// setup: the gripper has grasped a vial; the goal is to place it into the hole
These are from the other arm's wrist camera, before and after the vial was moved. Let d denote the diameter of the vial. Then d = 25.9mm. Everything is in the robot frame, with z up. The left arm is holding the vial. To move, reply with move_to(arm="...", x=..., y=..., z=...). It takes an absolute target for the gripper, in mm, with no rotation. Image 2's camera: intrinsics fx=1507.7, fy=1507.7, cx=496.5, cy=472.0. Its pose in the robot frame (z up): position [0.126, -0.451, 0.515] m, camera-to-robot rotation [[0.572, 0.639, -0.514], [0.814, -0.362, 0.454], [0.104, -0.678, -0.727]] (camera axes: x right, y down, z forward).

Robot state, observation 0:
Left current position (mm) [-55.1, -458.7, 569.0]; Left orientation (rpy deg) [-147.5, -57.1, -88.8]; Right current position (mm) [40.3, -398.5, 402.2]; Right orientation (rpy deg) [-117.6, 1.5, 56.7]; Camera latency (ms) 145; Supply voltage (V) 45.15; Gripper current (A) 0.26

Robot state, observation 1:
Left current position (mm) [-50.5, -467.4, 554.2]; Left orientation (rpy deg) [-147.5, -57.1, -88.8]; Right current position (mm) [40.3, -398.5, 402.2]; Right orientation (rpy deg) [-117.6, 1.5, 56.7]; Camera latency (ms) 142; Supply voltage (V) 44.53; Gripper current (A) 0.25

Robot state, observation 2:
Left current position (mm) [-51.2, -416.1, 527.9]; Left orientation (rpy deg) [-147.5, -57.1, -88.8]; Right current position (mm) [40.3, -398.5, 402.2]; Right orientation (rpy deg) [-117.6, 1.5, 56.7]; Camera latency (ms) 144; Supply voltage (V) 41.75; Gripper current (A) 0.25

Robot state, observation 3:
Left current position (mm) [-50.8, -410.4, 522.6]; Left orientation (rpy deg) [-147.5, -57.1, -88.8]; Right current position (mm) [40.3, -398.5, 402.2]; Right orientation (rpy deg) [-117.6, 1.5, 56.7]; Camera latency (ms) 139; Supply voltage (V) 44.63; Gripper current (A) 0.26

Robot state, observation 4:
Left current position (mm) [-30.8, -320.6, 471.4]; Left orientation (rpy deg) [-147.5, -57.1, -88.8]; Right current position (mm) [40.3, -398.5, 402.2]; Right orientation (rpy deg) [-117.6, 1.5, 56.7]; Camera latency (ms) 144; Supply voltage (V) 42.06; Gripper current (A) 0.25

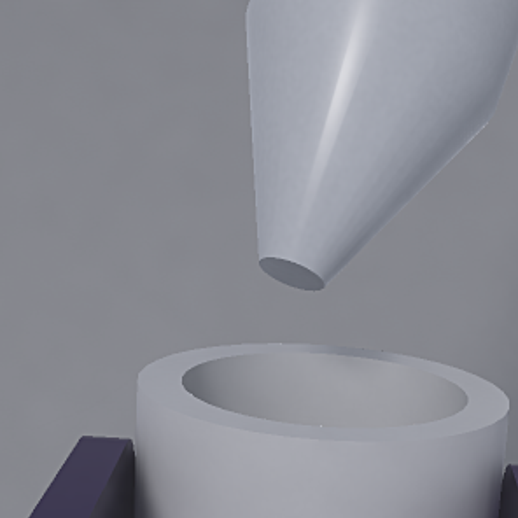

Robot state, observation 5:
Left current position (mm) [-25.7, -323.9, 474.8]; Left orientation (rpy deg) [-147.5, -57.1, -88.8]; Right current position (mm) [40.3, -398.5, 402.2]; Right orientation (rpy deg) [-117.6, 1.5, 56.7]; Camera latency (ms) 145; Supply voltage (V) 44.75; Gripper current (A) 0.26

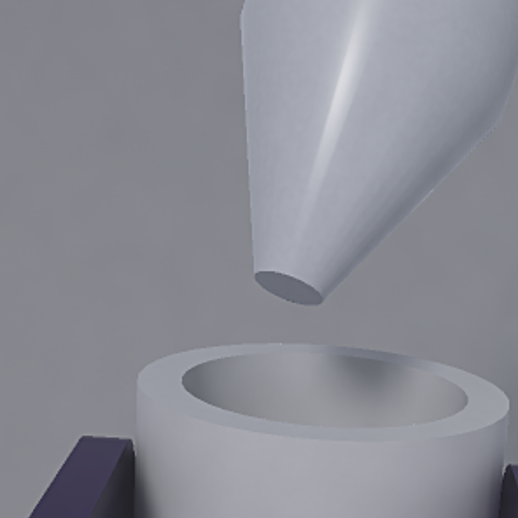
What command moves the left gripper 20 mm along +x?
move_to(arm="left", x=-5.7, y=-323.9, z=474.8)

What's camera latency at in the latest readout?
145 ms
